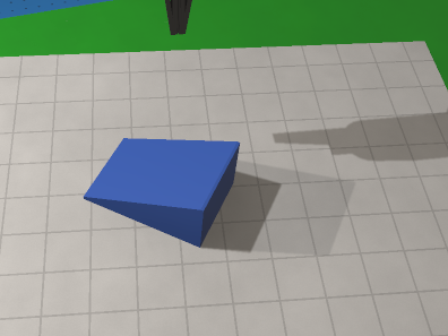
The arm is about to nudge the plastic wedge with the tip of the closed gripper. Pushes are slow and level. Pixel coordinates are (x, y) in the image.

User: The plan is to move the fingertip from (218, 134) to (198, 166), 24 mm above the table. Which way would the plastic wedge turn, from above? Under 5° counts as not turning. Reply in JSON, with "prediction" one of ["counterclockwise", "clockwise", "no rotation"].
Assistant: {"prediction": "clockwise"}
